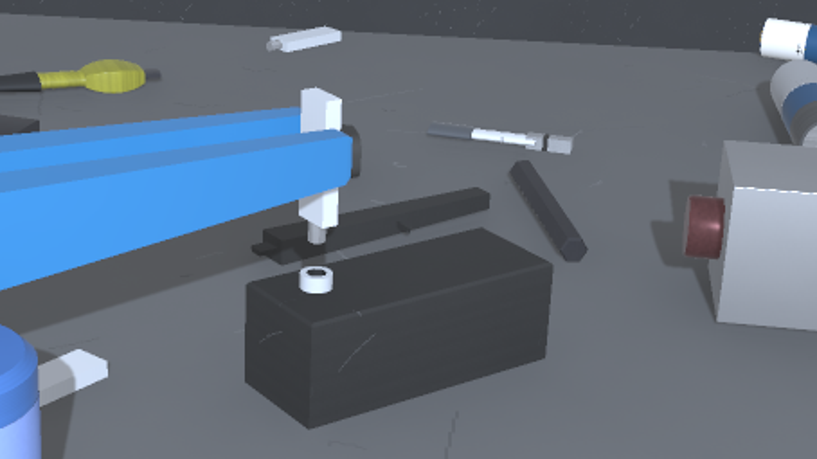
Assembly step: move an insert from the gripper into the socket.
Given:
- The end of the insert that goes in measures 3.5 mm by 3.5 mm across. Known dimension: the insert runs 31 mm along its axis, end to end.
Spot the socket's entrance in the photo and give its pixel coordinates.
(316, 272)
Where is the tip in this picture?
(316, 240)
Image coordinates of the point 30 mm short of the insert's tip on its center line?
(321, 100)
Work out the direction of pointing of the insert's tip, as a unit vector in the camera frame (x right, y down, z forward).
[-0.04, 0.93, 0.36]
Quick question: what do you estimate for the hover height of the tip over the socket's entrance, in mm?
7.0 mm
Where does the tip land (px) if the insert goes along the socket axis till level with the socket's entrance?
(315, 272)
